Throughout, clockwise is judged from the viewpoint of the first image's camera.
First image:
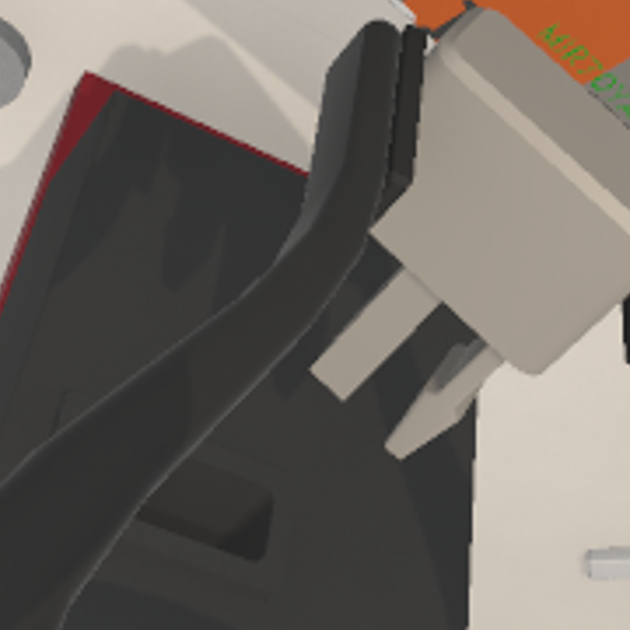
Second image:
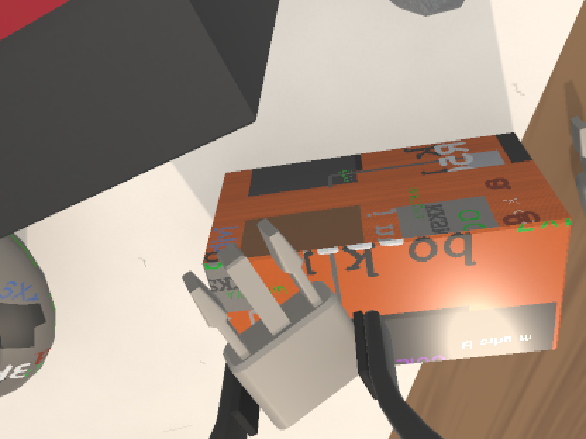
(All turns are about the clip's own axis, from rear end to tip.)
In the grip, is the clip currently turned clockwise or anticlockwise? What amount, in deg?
Clockwise, 26°
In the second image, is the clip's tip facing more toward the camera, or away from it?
Toward
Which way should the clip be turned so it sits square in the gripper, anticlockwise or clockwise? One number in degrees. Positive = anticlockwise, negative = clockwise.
+26
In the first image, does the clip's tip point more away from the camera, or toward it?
Away
